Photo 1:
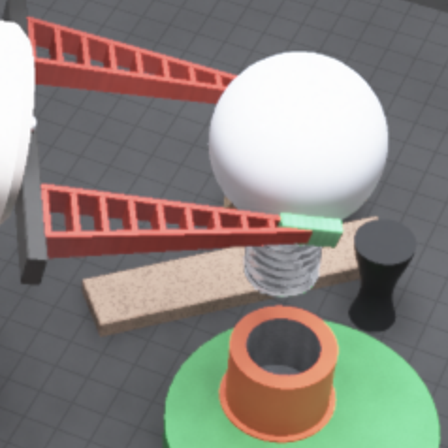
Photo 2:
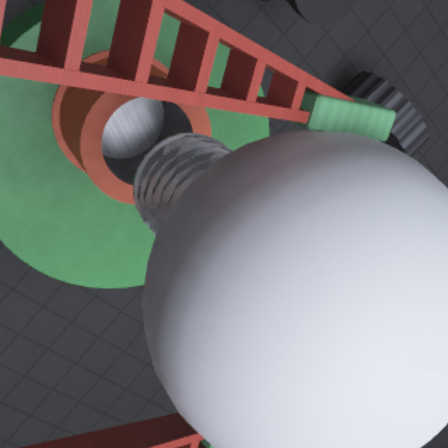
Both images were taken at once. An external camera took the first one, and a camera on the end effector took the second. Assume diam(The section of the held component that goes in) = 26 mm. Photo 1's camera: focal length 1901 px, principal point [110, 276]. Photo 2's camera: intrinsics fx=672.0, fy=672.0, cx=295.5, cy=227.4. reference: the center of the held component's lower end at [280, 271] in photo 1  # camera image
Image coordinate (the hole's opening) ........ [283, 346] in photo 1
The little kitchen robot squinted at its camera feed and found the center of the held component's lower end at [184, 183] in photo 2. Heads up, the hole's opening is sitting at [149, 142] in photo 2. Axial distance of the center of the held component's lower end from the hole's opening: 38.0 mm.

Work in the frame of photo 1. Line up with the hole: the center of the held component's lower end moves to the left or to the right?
right

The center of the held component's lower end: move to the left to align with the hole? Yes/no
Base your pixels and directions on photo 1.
no

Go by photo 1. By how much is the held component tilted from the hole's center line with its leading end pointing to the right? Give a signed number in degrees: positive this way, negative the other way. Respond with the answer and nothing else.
0

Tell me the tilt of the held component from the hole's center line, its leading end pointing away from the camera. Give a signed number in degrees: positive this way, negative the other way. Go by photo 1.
-1

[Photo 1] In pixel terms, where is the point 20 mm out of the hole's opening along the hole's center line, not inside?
[288, 308]

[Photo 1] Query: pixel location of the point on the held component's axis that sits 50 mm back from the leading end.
[295, 163]

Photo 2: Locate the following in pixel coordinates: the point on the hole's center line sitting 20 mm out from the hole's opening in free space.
[173, 165]

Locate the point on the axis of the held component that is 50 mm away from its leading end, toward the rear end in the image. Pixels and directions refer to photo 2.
[289, 276]

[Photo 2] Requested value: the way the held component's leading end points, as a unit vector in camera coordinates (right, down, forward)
[-0.50, -0.38, 0.78]

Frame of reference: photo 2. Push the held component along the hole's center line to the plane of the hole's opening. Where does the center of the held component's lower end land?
[135, 136]

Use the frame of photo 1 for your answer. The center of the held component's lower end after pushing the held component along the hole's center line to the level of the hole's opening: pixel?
[271, 344]
